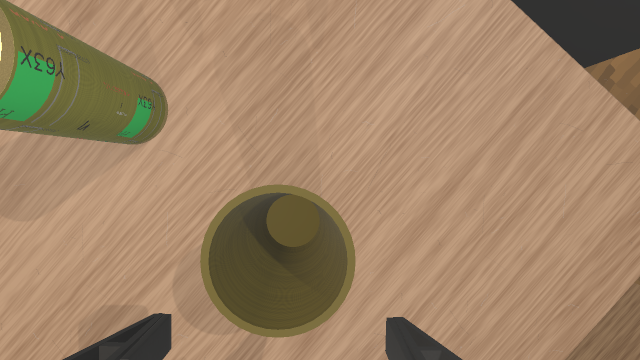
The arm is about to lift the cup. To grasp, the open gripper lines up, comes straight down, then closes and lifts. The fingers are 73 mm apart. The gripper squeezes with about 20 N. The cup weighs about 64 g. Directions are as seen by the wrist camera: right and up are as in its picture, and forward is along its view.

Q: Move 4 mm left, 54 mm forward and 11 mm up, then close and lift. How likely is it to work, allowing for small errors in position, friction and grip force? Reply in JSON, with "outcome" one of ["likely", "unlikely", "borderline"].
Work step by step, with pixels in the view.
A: Open fingertips: (210, 261) and (355, 263)
Their height above the table: 87 mm
Way in: clear.
The fingers overlap it by 25 mm from their tips.
Width at the pads: 65 mm
Once gripped, the pads press on it about 10° from head-on.
Weight: about 64 g
Center of mass: (288, 234), 8 mm horizontally from the middle of where it's gripped
The pads can hold that.
Answer: {"outcome": "likely"}

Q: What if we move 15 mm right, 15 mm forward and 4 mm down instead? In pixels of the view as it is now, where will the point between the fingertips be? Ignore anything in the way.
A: (322, 325)

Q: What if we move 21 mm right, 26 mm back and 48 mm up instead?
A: (347, 197)

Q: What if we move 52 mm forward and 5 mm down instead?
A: (292, 294)
